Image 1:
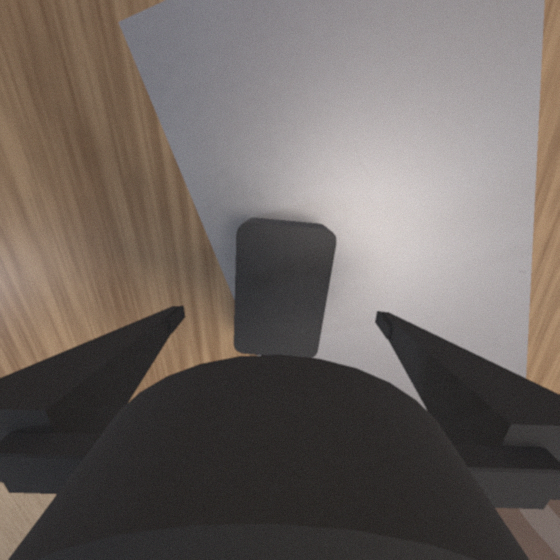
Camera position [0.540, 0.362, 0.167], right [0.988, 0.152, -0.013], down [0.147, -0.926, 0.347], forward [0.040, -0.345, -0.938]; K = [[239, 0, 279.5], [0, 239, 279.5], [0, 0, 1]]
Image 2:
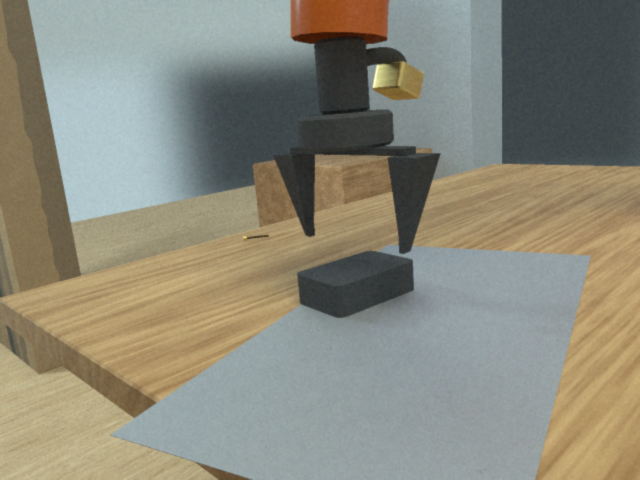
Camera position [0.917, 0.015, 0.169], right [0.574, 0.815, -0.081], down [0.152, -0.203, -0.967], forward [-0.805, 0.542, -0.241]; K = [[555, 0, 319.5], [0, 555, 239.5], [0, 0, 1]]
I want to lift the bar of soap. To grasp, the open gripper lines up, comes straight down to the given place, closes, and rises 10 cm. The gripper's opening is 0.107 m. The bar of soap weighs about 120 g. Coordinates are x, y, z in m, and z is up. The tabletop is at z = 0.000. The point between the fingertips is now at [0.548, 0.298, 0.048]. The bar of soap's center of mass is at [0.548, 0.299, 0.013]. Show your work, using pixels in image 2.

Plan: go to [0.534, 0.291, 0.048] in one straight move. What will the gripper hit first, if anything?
Path of the gripper's tip: [353, 243] to [337, 242]
Height above the table: 0.048 m to 0.048 m
Nothing is in the way.
Answer: Nothing
